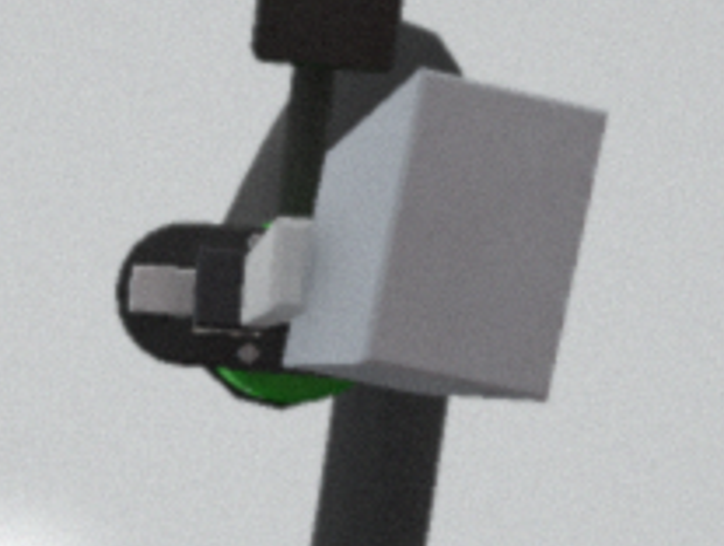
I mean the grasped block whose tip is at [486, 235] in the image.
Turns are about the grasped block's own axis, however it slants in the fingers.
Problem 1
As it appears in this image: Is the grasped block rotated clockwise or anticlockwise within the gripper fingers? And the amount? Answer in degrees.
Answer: clockwise, 7 deg

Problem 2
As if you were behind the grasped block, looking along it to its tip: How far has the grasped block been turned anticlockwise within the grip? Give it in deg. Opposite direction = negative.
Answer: 7
